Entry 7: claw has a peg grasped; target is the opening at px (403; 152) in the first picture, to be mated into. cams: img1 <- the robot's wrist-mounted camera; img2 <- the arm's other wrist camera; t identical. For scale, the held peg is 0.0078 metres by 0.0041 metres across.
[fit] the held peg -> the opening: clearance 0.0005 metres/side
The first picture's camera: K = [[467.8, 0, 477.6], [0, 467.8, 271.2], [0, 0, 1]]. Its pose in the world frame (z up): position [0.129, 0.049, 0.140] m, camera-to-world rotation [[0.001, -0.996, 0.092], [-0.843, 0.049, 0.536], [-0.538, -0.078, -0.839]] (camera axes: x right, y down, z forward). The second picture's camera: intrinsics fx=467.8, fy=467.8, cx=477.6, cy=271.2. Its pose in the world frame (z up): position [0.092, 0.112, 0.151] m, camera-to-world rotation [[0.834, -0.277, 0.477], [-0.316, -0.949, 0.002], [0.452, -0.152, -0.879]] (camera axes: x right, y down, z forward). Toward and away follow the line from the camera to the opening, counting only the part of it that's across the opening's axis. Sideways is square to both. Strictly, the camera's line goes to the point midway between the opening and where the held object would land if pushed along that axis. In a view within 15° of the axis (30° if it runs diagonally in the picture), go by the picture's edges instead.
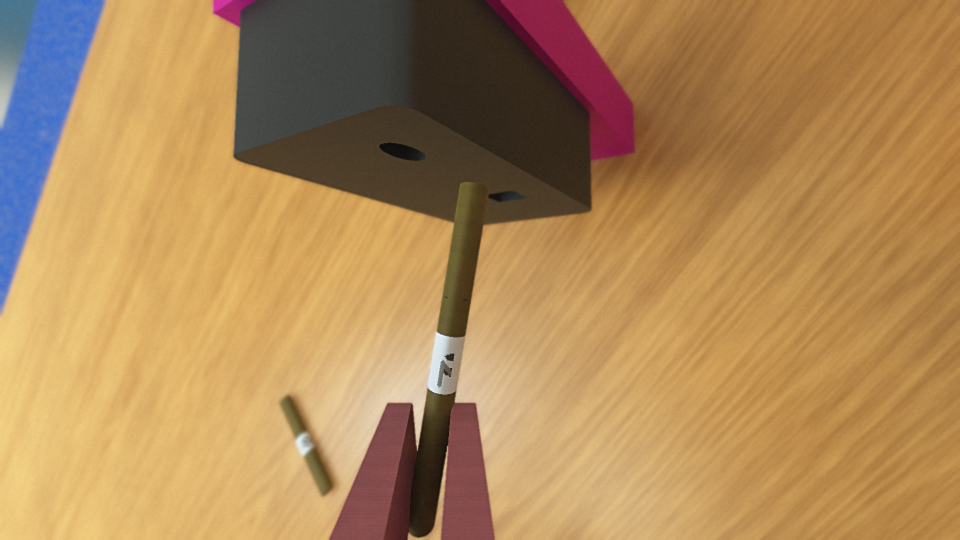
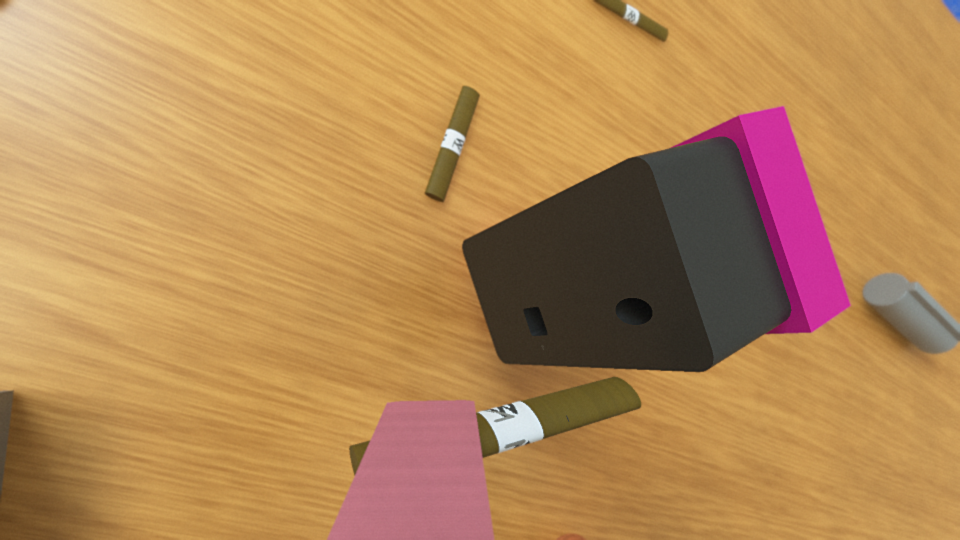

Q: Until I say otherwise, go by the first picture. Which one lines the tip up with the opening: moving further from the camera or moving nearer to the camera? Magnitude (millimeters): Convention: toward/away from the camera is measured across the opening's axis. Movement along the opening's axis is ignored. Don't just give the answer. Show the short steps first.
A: The first picture: tip at x=474, y=187, opening at x=403, y=152
The second picture: tip at x=625, y=392, opening at x=633, y=311
Let g be the gap along the axis, d the offset away from the first picture's camera, and s the offset to the right in the first picture
s ≈ 10.4 mm
In the first picture it looks 4.2 mm out along the axis: 0.94 g + 0.33 d - 0.02 s = 4.2
In the second picture it looks 12.0 mm across the axis (down is positive): -0.78 d + 0.62 s = 12.0
Solving: g = 7.2 mm, d = -7.1 mm
=> 7.1 mm further
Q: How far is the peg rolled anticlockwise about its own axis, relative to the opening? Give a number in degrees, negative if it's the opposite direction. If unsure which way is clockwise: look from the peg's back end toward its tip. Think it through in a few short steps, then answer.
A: Across its tip, its midline runs from x=460, y=185 to x=489, y=189
Matched to the opening, that would run from x=462, y=186 to x=487, y=188
So it's rolled about 33° clockwise
=> -33
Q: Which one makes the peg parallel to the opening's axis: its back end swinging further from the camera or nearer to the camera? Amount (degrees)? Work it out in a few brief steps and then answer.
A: If it were straight, the peg would be seen about 75° from end-on
It's seen about 81° from end-on
Its back end leans 81 - 75 = 6° further from the camera, so its tip points nearer to the camera
=> 6° nearer
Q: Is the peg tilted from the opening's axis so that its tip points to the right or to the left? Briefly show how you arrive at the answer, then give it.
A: Tip at x=474, y=187
30 mm back along its center line: x=440, y=400
If it were straight, that would be at x=474, y=409
The difference has a component of 33.0 px to the left
At about 7.36 px/mm, that's 33.0 / 7.36 = 4.5 mm
Its back end leans asin(4.5 / 30) = 9° that way, so its tip points to the right
=> right
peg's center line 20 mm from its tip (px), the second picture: x=530, y=419
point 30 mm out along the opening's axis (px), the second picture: x=499, y=374
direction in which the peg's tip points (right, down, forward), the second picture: [0.88, -0.09, 0.46]
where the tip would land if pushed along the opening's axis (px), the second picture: x=652, y=376
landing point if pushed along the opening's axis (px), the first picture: x=474, y=137
